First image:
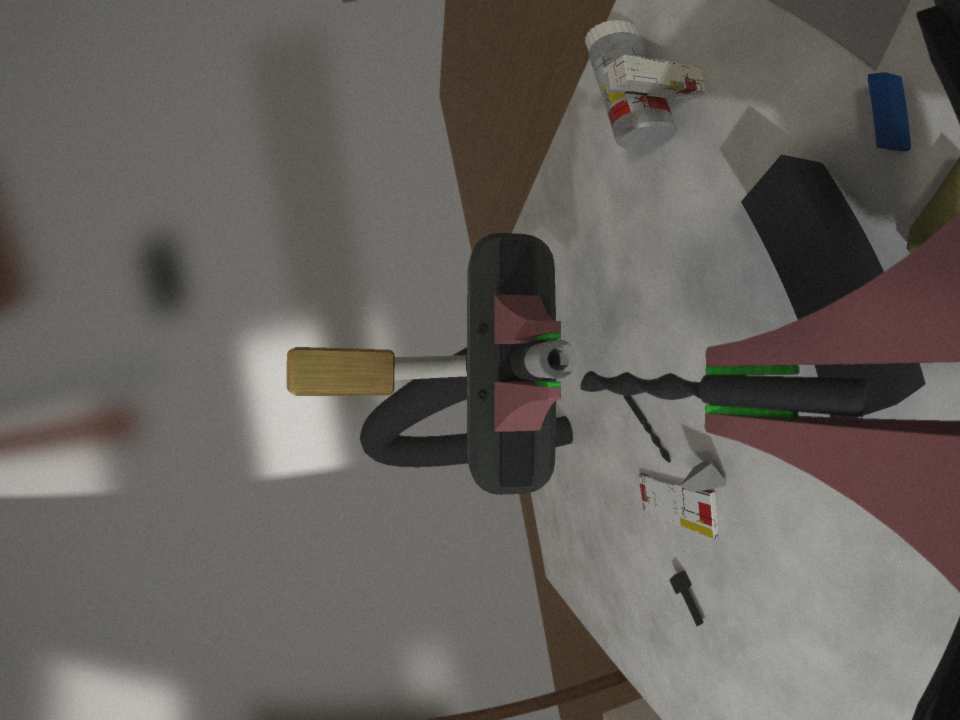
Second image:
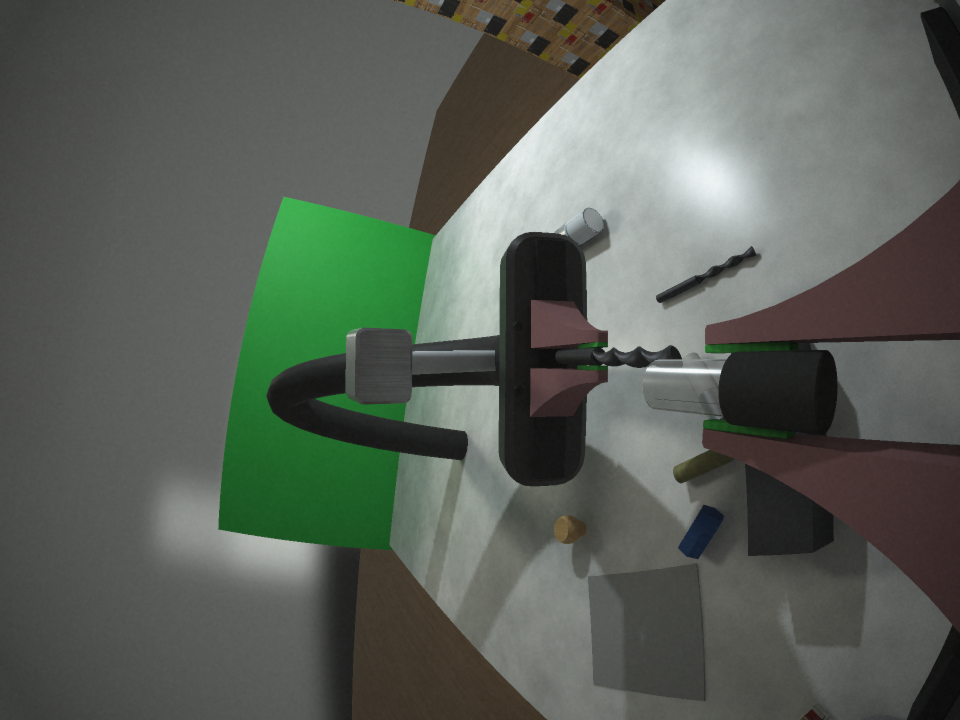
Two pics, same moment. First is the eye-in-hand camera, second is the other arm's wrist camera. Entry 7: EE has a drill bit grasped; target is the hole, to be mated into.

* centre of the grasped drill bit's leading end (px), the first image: [585, 380]
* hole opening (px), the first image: [558, 359]
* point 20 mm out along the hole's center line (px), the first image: [580, 357]
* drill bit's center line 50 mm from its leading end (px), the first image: [715, 389]
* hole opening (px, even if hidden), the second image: [657, 384]
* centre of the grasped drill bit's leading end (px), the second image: [676, 357]
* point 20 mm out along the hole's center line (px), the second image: [604, 381]
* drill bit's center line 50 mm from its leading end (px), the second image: [595, 356]
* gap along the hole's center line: 0.0007 m
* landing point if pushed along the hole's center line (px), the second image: [678, 357]
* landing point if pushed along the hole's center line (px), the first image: [585, 380]

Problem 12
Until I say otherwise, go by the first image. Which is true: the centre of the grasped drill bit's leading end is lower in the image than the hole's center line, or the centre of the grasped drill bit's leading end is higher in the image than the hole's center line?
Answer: lower

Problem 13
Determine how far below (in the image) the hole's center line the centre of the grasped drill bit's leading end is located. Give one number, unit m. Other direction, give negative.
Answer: 0.0068

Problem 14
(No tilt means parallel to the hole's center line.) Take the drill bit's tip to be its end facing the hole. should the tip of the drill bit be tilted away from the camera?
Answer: yes

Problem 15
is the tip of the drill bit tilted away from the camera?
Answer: no

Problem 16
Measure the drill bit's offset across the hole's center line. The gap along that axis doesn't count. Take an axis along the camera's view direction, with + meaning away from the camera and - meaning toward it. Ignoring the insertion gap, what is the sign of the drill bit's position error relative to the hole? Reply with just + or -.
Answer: +

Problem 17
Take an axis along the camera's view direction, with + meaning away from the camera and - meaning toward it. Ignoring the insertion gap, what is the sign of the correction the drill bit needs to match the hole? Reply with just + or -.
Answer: -

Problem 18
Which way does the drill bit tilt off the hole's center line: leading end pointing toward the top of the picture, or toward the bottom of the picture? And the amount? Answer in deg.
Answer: up, 0.9 degrees

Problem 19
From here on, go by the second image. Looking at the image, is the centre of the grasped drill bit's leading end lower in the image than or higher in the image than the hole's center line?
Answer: higher

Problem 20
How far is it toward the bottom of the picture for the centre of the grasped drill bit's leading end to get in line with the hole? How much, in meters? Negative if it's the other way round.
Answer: 0.0070
